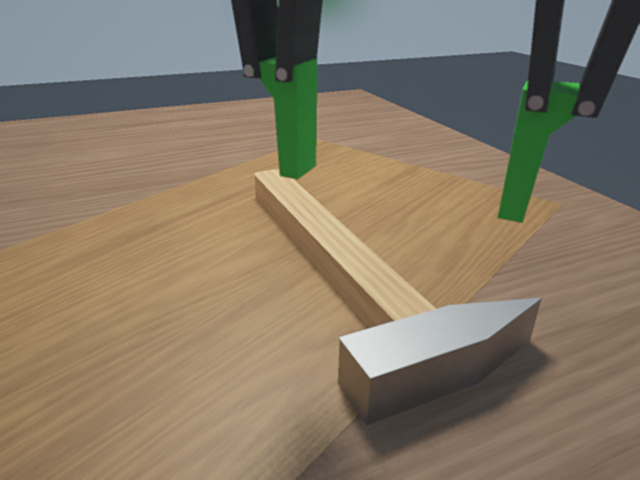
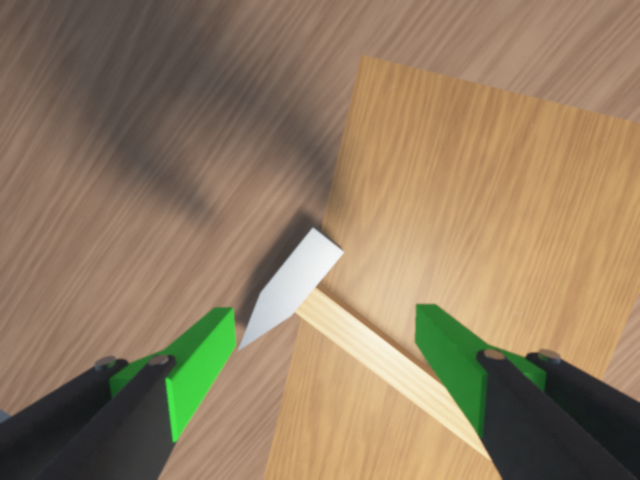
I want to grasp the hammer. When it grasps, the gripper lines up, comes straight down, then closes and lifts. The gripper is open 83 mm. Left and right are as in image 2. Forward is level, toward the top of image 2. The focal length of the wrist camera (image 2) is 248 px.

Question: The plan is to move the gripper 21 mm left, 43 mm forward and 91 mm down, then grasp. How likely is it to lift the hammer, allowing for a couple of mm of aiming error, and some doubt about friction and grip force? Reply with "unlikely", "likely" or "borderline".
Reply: unlikely

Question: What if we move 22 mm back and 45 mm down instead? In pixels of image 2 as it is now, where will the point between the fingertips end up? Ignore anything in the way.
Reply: [323, 323]

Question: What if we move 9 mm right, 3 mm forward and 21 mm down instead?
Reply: [340, 302]
